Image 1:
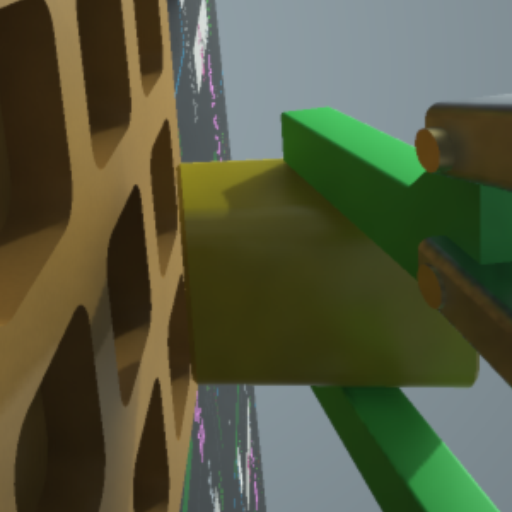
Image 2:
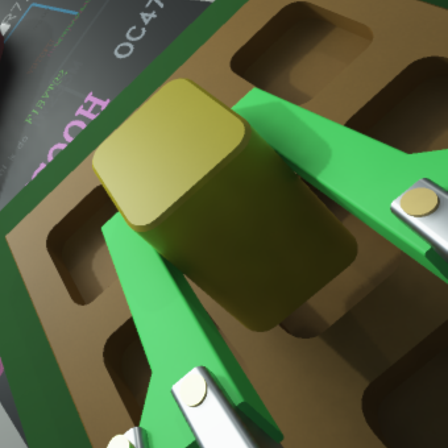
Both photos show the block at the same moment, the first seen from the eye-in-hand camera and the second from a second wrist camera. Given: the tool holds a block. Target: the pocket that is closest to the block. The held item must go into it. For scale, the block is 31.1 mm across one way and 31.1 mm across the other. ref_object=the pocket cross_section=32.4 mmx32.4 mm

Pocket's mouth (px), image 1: (132, 287)
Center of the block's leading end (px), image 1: (183, 265)
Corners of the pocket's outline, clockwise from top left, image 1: (139, 174), (153, 316), (123, 423), (103, 249)
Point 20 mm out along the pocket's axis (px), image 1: (242, 294)
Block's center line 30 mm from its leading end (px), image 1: (360, 262)
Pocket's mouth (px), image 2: (299, 249)
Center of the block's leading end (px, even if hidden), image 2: (266, 249)
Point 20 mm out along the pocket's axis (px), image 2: (263, 213)
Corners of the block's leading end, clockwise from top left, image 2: (189, 247), (273, 174), (366, 250), (258, 339)
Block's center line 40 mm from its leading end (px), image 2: (166, 152)
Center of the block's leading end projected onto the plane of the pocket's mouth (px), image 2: (284, 265)
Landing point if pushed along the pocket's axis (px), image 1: (128, 263)
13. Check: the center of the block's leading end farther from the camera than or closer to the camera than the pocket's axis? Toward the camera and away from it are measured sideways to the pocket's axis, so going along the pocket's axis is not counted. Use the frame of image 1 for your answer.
Closer
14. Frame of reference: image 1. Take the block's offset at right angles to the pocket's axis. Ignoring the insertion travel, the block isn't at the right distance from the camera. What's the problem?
It's too close to the camera.
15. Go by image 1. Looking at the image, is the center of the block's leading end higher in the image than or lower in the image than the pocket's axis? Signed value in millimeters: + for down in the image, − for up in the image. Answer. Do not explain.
-4.4
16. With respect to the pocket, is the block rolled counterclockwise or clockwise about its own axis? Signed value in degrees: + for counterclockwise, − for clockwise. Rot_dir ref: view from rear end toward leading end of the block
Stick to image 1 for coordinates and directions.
-1
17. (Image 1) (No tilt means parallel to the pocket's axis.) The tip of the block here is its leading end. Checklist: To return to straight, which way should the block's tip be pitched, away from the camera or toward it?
The tip should be pitched 8° away from the camera.
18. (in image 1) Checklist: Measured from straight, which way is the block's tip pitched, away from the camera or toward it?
The tip is pitched 8° toward the camera.
